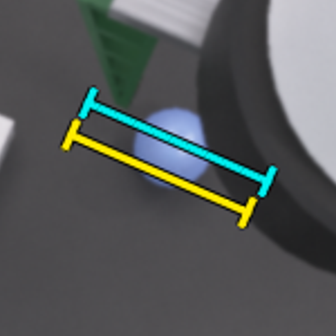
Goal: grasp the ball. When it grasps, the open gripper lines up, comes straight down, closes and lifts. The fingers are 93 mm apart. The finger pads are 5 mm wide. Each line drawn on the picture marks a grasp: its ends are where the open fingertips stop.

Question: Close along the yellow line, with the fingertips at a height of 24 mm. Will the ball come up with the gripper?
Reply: No.
